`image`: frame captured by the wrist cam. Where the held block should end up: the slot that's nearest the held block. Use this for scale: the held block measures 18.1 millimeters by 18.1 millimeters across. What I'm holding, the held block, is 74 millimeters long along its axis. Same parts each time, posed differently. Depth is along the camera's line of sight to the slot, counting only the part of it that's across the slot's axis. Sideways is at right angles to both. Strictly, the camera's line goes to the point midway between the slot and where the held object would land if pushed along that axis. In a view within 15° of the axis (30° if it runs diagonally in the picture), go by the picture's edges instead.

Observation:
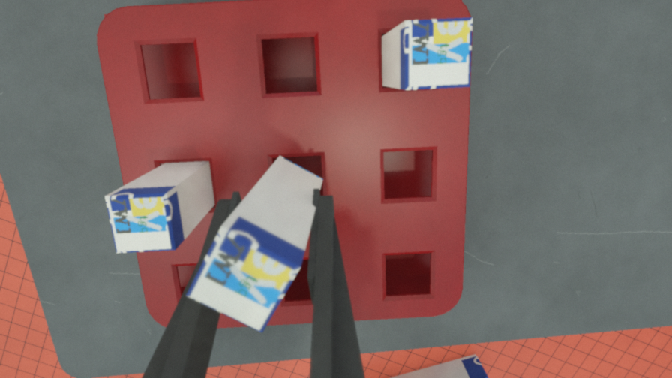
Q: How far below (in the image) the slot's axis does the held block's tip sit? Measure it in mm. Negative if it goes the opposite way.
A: 0.0
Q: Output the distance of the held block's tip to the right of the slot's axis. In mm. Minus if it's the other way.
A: -2.2

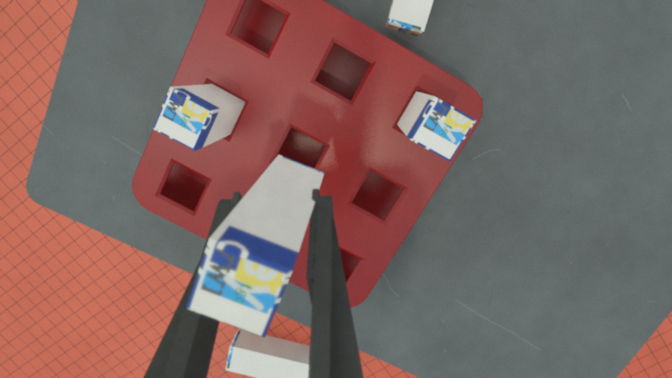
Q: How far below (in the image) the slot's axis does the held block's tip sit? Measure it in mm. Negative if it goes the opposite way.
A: 2.3
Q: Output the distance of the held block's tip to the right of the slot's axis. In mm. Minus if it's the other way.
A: 4.3

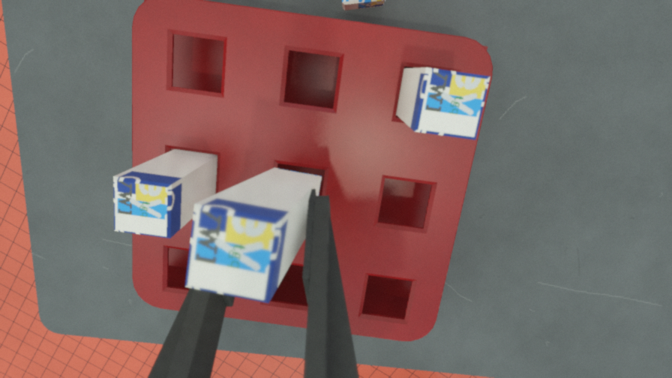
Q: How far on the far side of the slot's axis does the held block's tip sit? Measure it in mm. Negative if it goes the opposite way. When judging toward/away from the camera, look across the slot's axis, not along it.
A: -1.9

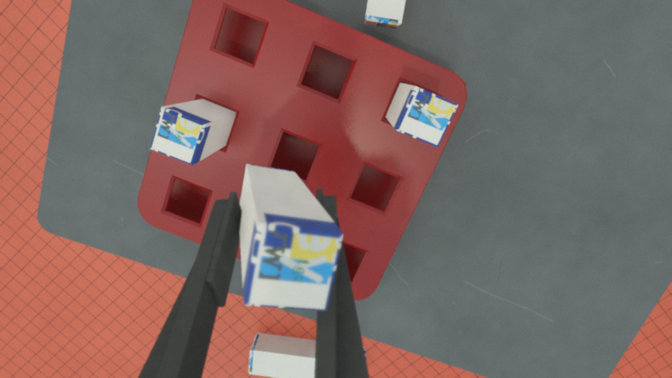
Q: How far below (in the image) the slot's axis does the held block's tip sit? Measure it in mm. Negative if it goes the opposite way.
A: 1.7
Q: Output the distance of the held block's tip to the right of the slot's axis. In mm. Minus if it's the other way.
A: -3.4

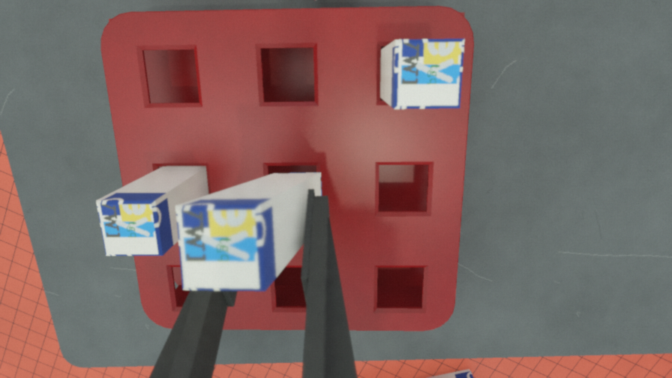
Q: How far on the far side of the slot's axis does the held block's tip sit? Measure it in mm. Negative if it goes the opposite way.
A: -1.5
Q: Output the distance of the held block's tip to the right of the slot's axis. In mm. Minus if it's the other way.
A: 3.2

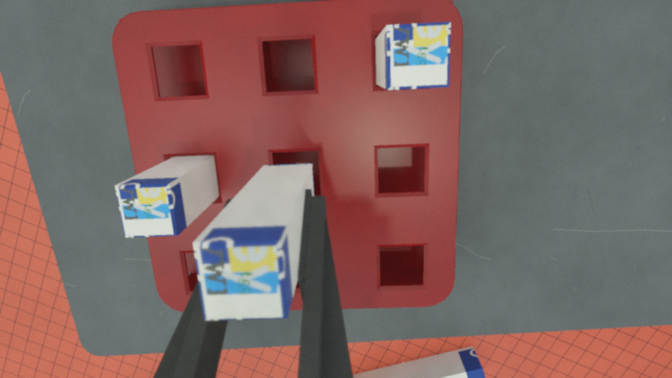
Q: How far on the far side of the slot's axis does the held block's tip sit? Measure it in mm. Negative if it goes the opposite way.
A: 0.0
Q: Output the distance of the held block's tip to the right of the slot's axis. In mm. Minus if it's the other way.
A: 0.0

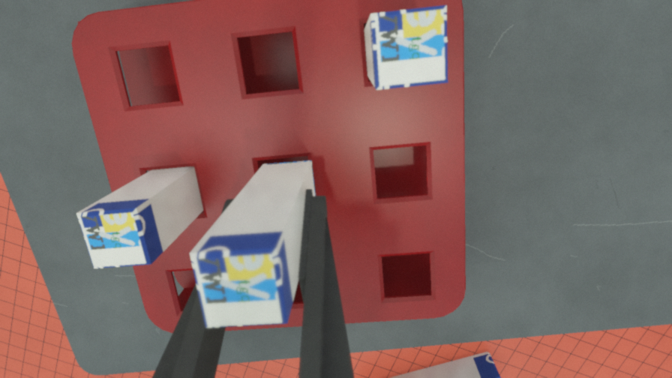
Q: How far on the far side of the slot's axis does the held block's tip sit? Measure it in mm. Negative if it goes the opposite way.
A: -1.4
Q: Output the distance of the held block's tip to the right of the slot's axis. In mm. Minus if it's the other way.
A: 2.0
